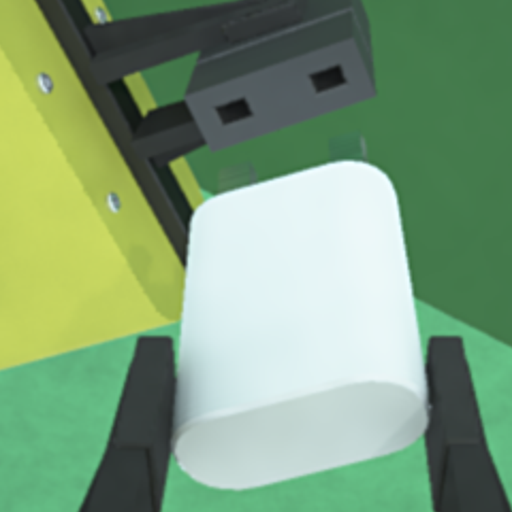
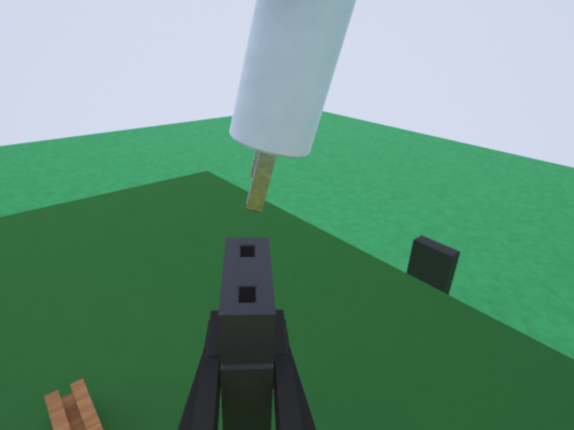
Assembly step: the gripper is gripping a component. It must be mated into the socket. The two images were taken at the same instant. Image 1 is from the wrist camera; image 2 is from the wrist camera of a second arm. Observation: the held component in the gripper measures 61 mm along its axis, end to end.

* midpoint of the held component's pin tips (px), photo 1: [292, 155]
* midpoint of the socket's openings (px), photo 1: [280, 96]
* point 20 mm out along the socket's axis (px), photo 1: [275, 138]
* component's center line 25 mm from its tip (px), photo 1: [295, 249]
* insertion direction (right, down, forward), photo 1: [-0.05, -0.43, 0.90]
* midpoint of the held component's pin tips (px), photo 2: [255, 189]
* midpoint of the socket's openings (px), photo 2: [247, 270]
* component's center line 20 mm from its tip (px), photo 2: [272, 120]
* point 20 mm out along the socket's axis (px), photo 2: [247, 210]
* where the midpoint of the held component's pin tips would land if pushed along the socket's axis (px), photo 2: [254, 264]
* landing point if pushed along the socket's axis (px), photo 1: [297, 100]

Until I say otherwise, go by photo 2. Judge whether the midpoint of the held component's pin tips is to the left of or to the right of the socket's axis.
right

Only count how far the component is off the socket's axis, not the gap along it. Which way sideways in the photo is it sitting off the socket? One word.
right

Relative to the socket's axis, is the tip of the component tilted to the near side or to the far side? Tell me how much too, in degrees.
1° to the far side

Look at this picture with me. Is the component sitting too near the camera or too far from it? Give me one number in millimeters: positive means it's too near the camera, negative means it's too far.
-3.0 mm

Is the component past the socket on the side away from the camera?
Yes

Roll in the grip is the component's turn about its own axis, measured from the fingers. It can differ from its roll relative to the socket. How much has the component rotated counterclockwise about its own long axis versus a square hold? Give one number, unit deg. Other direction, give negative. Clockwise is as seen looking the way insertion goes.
20

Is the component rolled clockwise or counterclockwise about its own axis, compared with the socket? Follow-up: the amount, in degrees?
3° clockwise

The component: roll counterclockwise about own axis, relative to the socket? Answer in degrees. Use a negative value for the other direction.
-3
